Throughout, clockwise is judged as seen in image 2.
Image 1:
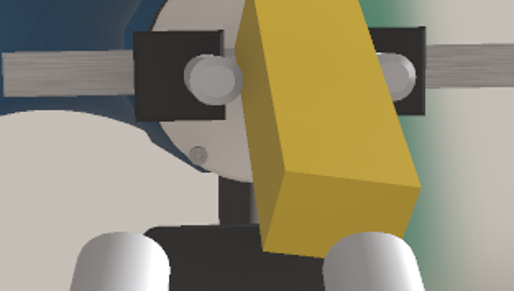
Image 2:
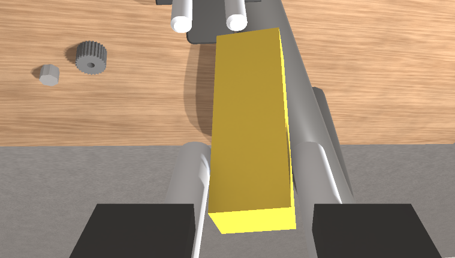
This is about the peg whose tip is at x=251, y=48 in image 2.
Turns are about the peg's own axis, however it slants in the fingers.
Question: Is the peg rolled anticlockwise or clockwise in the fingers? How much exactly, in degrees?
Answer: 10° anticlockwise

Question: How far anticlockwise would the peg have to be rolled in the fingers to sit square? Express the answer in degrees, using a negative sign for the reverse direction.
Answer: -10
